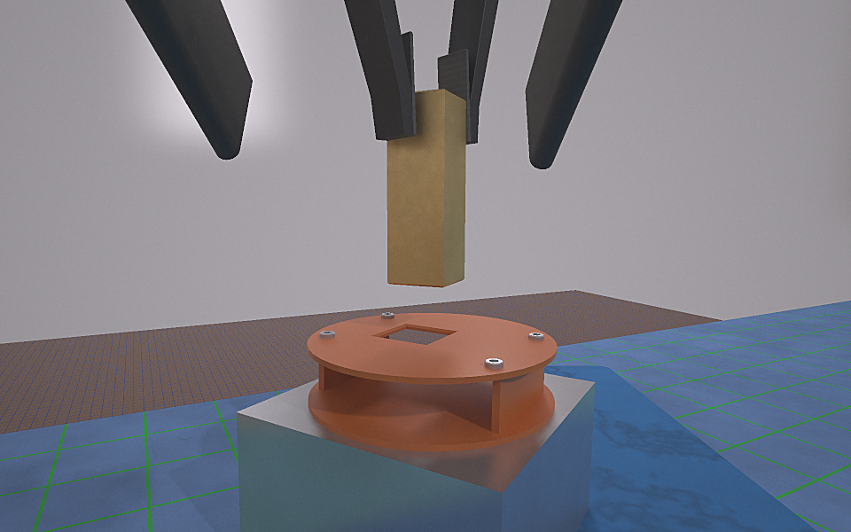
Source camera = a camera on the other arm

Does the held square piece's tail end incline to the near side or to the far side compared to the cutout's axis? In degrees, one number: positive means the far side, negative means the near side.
1

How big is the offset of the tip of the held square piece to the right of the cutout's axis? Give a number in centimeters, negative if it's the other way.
0.50

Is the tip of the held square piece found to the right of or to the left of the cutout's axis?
Right

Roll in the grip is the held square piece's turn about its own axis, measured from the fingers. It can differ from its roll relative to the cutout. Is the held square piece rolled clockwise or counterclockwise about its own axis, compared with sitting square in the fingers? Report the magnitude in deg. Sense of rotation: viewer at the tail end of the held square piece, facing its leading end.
20° counterclockwise

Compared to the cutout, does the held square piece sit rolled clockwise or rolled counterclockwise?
Counterclockwise
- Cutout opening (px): (415, 333)
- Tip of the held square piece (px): (427, 282)
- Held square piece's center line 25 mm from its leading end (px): (427, 225)
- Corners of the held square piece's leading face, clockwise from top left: (389, 284), (413, 277), (462, 280), (442, 287)

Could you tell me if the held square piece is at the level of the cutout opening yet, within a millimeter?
No
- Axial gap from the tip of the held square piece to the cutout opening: 2.34 cm
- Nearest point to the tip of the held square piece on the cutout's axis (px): (415, 281)
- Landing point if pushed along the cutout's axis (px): (426, 334)
